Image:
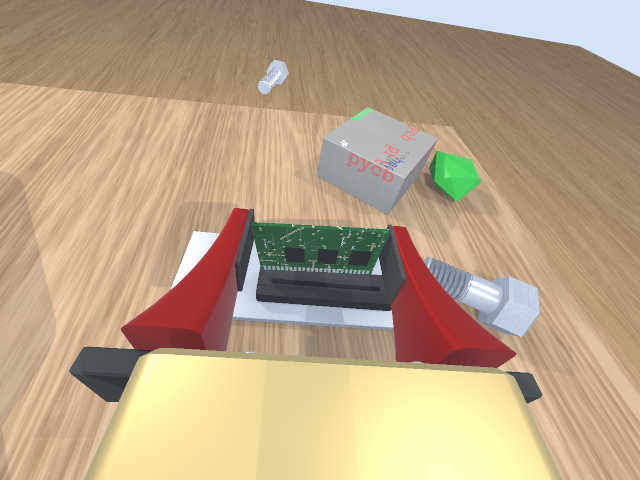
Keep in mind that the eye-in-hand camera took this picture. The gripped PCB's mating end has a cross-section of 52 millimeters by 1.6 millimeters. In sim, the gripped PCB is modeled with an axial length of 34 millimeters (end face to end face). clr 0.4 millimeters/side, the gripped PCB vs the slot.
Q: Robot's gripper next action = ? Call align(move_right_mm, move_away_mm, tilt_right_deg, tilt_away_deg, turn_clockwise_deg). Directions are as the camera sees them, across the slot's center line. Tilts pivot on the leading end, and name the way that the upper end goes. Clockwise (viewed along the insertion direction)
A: align(7.0, -1.8, 4, 6, 0)
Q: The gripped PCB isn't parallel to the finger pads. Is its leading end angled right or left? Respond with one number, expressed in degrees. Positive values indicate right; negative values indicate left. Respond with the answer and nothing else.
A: +5
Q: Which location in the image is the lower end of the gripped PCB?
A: (316, 270)
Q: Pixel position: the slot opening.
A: (327, 284)
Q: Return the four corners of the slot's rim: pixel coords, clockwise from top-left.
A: (273, 277), (379, 286), (380, 290), (272, 282)
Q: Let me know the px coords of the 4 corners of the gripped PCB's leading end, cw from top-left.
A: (263, 266), (369, 271), (369, 274), (262, 269)
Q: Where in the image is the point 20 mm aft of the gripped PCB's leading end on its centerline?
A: (318, 247)
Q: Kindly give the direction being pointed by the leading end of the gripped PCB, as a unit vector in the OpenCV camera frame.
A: [-0.06, 0.57, 0.82]
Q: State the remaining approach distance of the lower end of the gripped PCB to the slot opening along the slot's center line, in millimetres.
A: 6.0 mm
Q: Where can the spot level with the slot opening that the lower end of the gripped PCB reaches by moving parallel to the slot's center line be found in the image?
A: (314, 277)
